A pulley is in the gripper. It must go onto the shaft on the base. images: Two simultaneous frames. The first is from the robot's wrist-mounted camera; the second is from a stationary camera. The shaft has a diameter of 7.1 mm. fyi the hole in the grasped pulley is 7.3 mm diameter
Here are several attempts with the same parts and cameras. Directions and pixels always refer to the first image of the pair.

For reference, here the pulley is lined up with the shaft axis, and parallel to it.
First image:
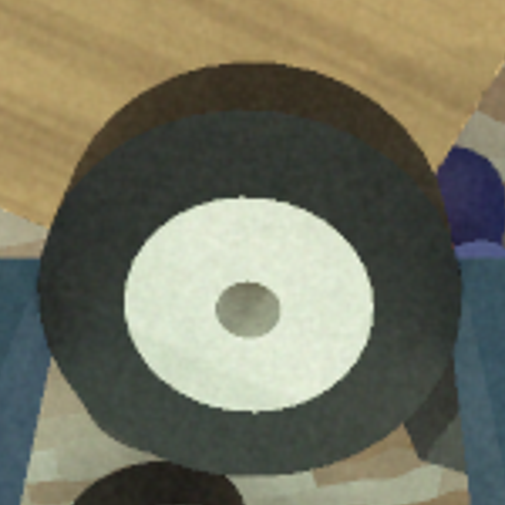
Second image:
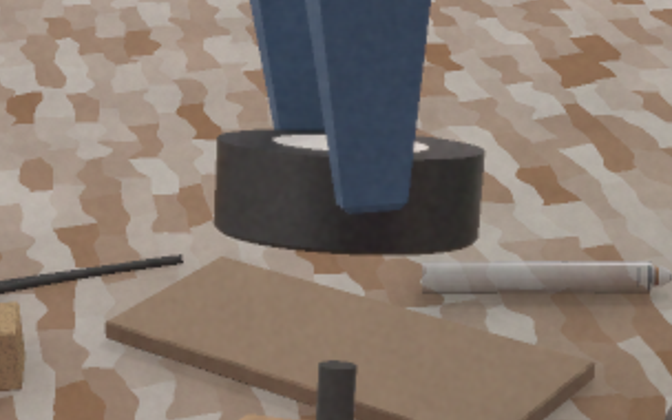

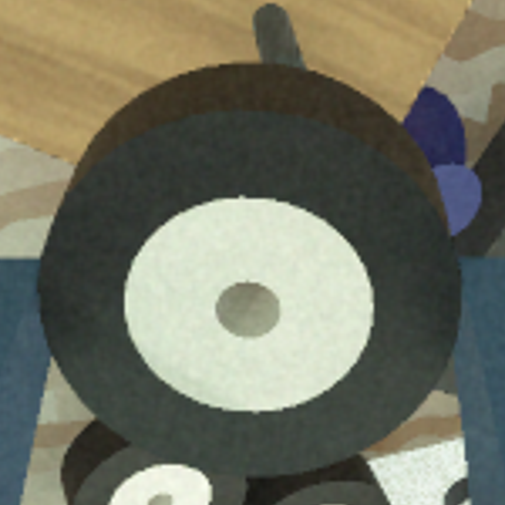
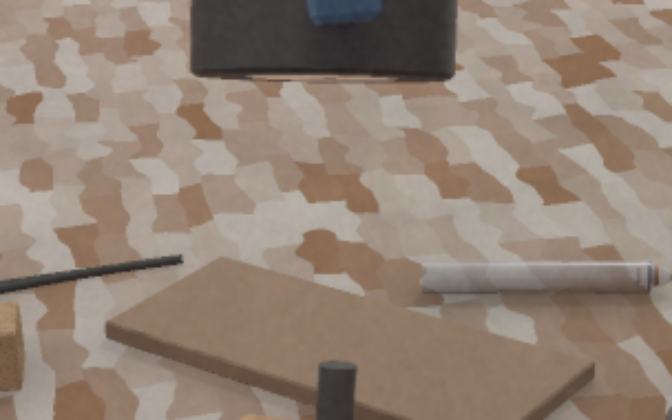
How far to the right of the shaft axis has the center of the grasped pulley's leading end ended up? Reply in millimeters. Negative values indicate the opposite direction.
-9.2
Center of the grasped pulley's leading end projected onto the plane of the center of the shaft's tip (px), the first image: (233, 101)

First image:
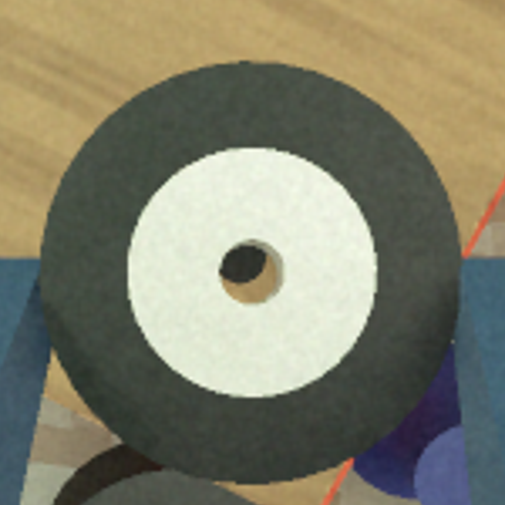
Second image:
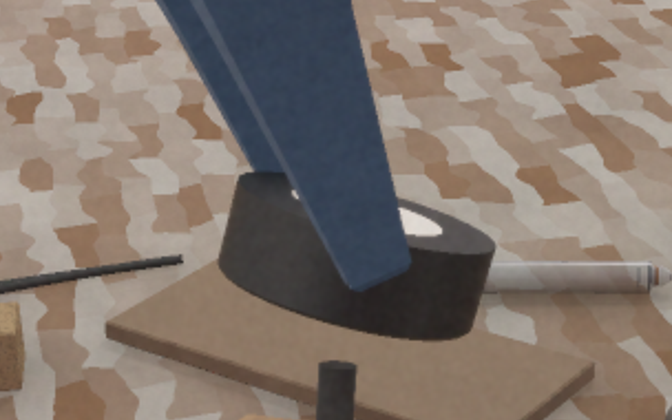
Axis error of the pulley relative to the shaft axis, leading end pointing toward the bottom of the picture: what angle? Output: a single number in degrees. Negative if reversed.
11
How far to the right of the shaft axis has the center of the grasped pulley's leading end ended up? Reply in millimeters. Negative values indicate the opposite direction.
1.8
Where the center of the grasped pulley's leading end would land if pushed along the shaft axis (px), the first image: (252, 258)

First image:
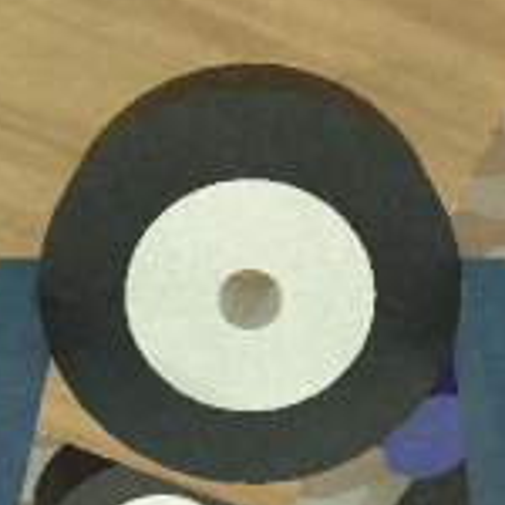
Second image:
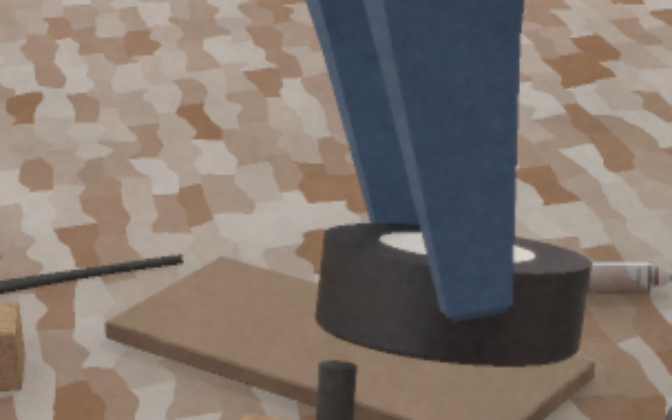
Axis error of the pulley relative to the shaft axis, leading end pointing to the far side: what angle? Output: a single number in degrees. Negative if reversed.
3
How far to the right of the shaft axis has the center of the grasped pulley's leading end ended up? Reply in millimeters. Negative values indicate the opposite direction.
6.1
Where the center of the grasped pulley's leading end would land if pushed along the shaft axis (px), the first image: (251, 228)

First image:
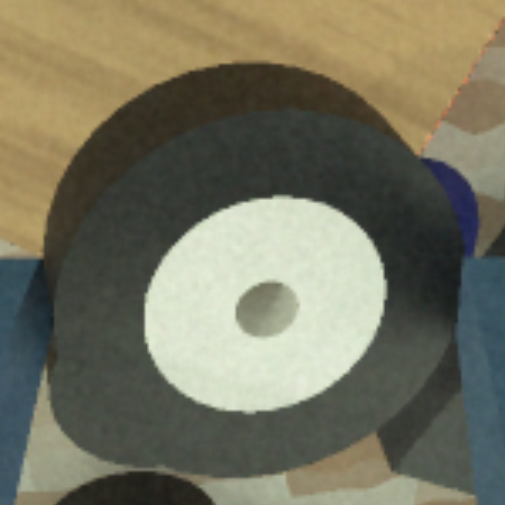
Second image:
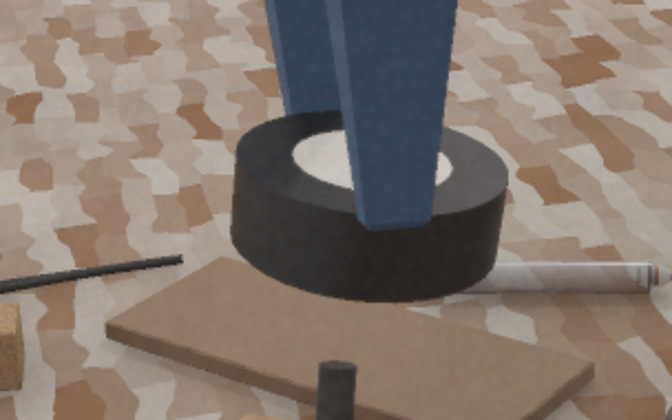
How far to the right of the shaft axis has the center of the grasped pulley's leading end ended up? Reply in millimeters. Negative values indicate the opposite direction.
3.8
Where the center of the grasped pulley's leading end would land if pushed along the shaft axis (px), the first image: (245, 168)
